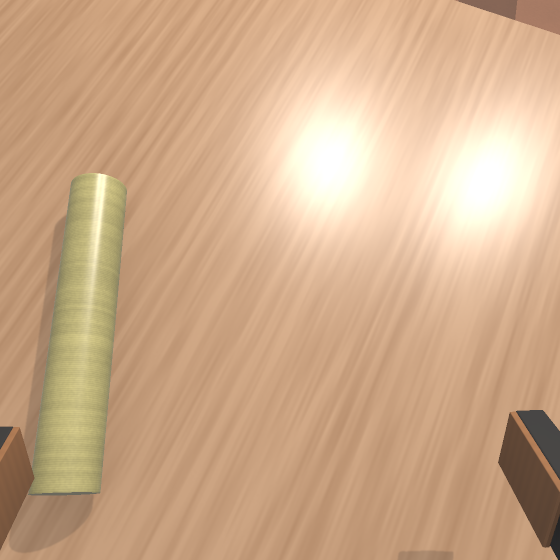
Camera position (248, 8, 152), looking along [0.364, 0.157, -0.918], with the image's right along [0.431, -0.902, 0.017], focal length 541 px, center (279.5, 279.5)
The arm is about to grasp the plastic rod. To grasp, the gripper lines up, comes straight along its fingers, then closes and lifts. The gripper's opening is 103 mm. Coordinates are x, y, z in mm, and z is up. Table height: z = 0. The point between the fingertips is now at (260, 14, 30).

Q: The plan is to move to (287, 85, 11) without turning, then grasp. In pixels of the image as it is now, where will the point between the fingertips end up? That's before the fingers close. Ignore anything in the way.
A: (89, 254)

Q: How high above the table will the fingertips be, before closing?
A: 11 mm

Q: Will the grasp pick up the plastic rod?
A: Yes.

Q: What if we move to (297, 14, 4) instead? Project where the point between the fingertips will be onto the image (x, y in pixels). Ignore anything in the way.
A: (325, 333)

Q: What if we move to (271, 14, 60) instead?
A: (295, 365)

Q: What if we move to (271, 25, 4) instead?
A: (251, 399)

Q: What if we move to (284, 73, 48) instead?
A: (79, 211)

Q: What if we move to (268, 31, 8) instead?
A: (226, 397)
